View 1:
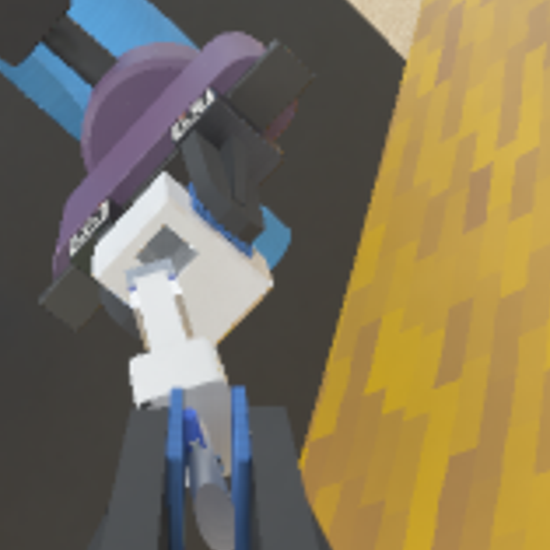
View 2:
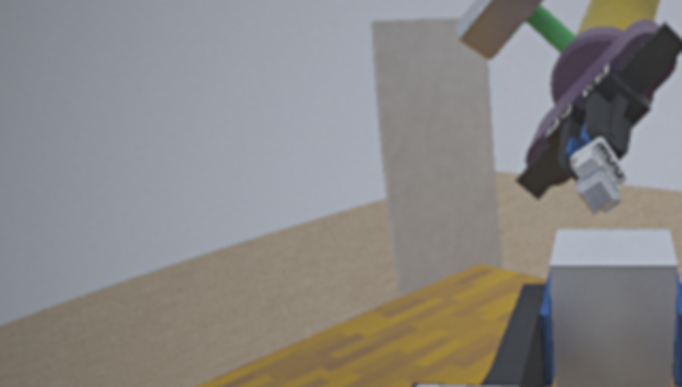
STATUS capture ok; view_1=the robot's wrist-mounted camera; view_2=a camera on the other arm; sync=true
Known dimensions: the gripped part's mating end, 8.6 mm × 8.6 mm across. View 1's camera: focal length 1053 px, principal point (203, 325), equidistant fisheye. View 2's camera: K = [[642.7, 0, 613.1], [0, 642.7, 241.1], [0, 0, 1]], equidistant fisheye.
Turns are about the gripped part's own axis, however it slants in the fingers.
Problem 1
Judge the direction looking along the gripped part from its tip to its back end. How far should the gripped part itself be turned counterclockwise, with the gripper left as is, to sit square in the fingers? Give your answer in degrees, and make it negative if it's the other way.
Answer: 13

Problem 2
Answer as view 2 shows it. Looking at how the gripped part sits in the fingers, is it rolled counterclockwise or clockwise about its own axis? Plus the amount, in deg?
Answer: Clockwise, 13°

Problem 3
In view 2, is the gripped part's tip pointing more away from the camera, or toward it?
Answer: Toward
